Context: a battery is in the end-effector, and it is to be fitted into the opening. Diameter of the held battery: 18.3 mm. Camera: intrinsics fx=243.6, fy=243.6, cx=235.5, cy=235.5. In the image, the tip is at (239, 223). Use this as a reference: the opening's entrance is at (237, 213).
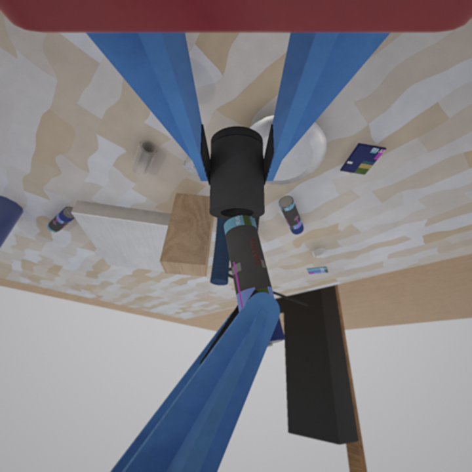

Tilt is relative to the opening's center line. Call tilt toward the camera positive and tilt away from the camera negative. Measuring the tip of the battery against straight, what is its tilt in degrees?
-18°

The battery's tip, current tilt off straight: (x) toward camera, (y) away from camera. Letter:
y

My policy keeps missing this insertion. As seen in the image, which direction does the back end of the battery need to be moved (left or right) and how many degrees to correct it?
Left, 10 degrees

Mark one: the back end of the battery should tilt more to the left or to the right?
left

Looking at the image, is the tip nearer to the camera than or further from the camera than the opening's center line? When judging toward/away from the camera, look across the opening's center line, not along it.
Further

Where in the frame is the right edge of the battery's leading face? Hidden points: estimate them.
(254, 221)

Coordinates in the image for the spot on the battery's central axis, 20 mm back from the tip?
(246, 254)

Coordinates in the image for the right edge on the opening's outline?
(253, 213)

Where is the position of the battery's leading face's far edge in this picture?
(240, 231)

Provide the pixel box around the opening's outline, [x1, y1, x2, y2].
[220, 208, 253, 217]

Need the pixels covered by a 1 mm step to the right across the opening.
1.8

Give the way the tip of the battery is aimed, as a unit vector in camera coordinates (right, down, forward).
[-0.18, -0.86, 0.48]

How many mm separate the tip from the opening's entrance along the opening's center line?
5.0 mm

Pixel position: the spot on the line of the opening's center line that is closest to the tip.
(237, 221)

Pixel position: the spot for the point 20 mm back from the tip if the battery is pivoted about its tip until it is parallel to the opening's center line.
(239, 258)

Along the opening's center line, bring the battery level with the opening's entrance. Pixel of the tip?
(239, 215)
